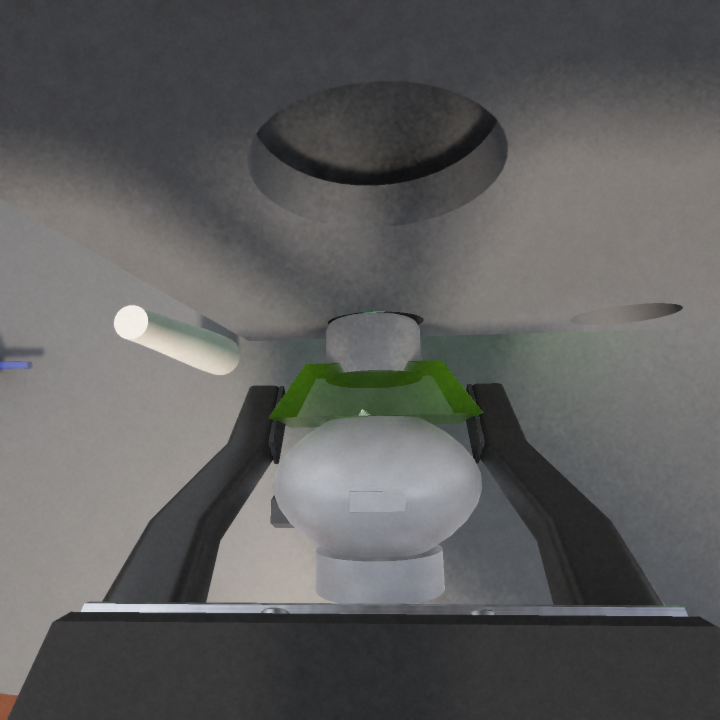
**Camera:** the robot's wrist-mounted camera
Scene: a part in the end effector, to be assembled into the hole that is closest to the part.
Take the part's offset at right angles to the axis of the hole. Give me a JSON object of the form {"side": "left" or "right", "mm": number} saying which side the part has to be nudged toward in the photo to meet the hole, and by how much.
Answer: {"side": "right", "mm": 1}

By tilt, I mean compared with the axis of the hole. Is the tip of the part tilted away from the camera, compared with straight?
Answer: Yes

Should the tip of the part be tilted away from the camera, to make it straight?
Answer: No
